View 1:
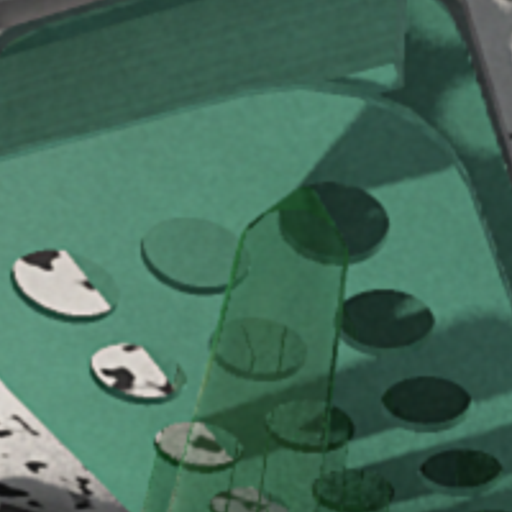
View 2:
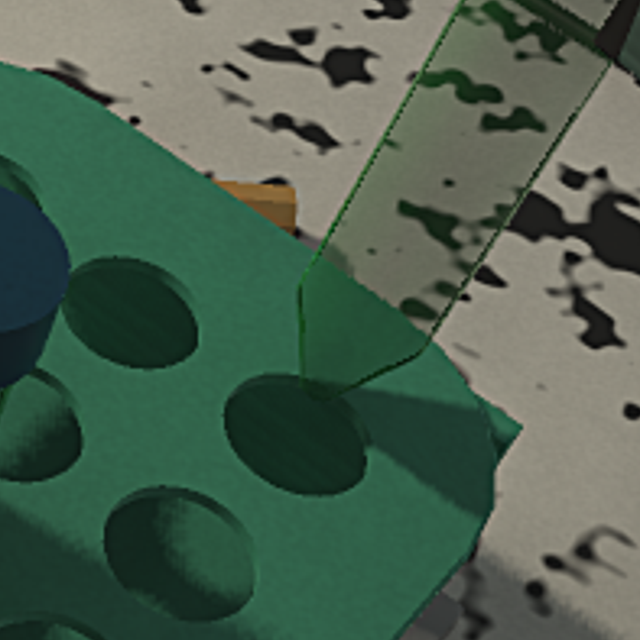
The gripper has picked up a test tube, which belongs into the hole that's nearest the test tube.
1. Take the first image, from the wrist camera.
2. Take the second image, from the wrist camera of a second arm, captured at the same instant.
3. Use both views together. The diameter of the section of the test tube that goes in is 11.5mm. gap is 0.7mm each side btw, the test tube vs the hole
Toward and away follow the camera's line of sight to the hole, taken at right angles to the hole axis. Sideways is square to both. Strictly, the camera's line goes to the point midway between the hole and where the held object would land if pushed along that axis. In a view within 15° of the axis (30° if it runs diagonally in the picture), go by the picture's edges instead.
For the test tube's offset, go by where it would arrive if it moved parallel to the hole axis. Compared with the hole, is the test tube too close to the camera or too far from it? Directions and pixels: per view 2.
Too far
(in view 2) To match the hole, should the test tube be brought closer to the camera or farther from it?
Closer
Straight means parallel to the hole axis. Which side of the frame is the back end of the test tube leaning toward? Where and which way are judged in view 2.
Right
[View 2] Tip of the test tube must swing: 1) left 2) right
2
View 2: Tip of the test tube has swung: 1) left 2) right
1
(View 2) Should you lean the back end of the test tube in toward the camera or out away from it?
toward
